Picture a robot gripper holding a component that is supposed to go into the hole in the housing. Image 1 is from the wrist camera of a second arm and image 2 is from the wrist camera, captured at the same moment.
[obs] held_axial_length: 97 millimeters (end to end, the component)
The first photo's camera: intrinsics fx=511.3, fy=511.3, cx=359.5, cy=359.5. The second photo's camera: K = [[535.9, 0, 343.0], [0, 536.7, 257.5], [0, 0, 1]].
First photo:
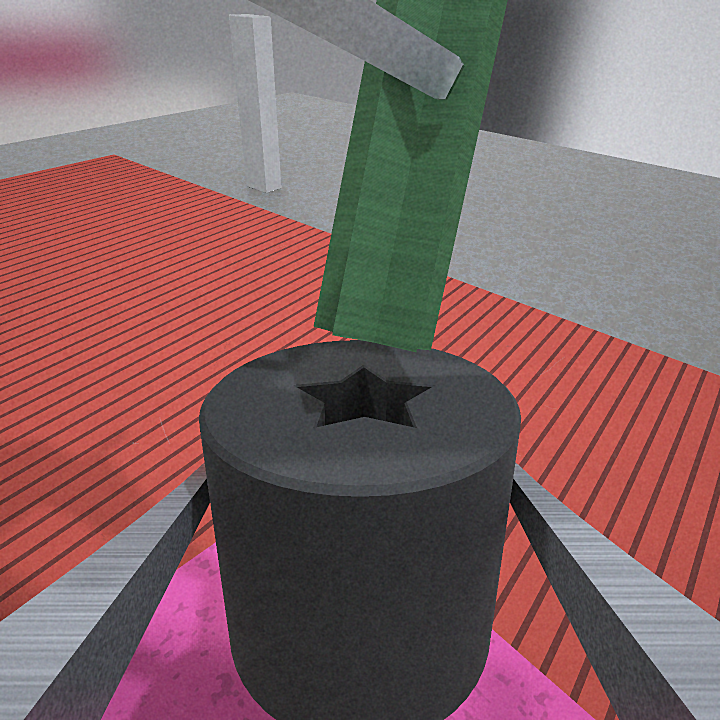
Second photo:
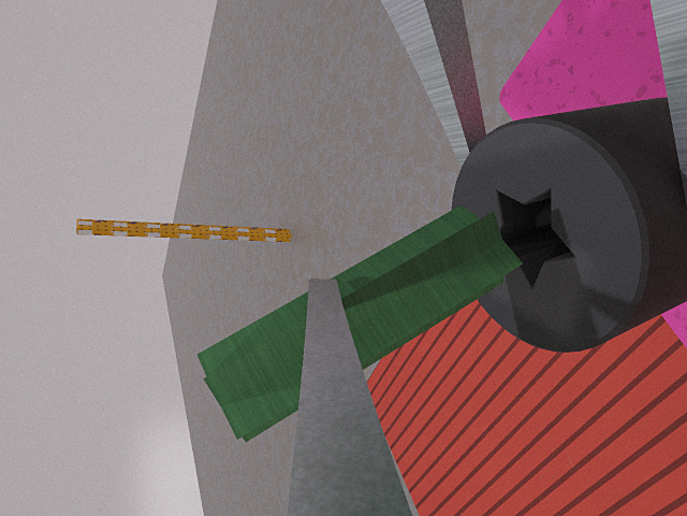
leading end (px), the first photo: (372, 339)
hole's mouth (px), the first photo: (364, 395)
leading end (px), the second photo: (489, 242)
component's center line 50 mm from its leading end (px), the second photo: (359, 319)
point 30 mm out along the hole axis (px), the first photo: (364, 278)
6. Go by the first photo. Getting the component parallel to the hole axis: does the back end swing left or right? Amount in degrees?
left, 11°
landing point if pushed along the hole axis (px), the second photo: (521, 232)
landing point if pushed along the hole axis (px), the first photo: (372, 397)
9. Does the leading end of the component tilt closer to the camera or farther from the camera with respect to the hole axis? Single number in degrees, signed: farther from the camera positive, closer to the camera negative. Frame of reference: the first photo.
-17
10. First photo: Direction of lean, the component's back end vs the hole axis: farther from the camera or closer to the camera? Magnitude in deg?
farther, 17°
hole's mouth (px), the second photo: (526, 235)
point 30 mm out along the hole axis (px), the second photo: (460, 256)
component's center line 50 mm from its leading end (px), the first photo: (417, 125)
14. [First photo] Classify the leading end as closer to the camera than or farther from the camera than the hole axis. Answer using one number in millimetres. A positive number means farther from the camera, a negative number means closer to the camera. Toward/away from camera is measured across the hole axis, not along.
-0.9
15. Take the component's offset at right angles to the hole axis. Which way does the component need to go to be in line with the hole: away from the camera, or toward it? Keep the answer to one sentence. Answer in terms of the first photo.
It needs to go away from the camera.
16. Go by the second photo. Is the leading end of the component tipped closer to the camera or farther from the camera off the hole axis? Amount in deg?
closer, 16°
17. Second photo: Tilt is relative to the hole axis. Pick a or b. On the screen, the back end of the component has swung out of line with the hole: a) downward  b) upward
a
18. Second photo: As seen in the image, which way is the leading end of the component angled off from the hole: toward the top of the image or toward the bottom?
top
